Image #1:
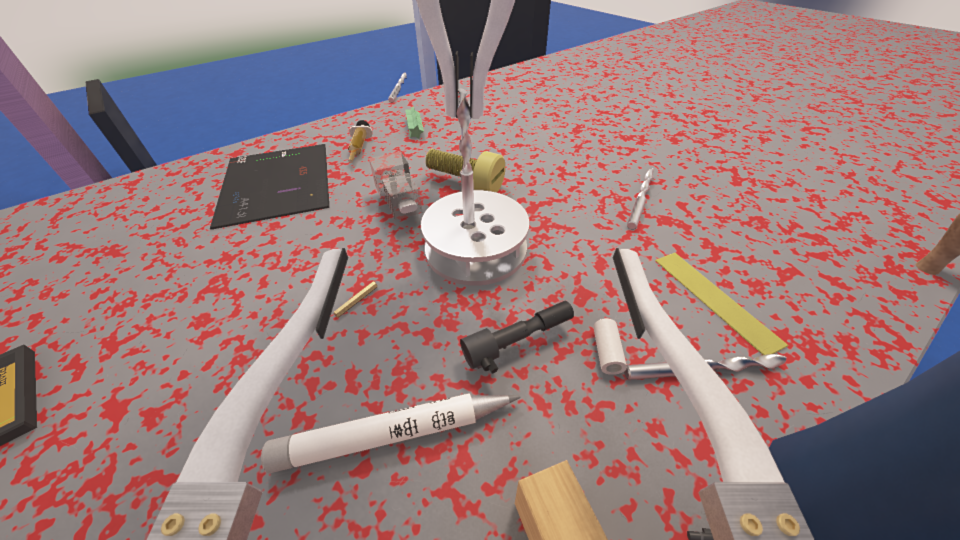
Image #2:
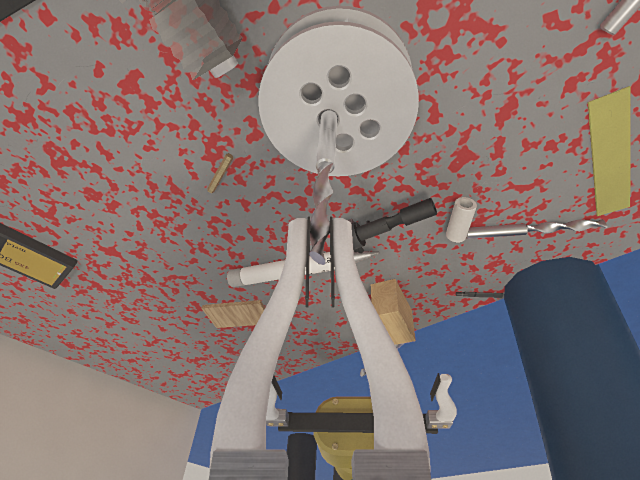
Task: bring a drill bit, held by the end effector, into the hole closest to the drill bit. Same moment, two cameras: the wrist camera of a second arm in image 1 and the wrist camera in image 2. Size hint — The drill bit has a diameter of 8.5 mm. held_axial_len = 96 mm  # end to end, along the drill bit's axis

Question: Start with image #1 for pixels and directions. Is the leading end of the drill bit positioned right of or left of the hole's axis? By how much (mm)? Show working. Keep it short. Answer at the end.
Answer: Leading end at [469, 220], hole at [468, 224]
Gap along the axis ≈ 1.3 mm
Pushed straight in, it lands at [469, 222]
Its miss has a component of 1.1 px right
Scale that way ≈ 1.32 px/mm
Offset = 1.1 / 1.32 = 0.8 mm
Answer: right, 0.8 mm

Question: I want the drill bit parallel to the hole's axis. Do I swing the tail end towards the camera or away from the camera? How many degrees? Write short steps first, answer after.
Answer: Leading end at [469, 220]
50 mm back along its center line: [466, 161]
If it were straight, that would be at [466, 160]
The difference has a component of 0.8 px towards the camera
At about 0.76 px/mm, that's 0.8 / 0.76 = 1.1 mm
Its tail end leans asin(1.1 / 50) = 1° that way, so its leading end points away from the camera
Answer: away, 1 degree

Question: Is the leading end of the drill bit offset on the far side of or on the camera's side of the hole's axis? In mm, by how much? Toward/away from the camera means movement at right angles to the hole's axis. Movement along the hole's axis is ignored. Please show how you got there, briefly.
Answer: Image #1: leading end at [469, 220], hole at [468, 224]
Image #2: leading end at [329, 117], hole at [328, 120]
Let g be the gap along the axis, d the offset away from image #1's camera, and s the offset to the right in image #1
s ≈ 0.8 mm
In image #1 it looks 2.4 mm out along the axis: 0.79 g + 0.62 d = 2.4
In image #2 it looks -1.5 mm out along the axis: 0.48 g - 0.86 d - 0.17 s = -1.5
Solving: g = 1.2 mm, d = 2.3 mm
Answer: far side, 2.3 mm

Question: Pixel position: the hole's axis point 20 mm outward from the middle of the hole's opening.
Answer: [467, 202]

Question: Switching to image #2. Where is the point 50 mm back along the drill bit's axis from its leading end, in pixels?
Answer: [324, 177]

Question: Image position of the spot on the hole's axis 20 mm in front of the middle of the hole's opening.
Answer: [326, 140]

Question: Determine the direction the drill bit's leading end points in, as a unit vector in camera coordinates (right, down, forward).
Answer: [0.06, -0.73, 0.68]

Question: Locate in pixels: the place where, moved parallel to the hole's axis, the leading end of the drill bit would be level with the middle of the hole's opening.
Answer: [329, 115]
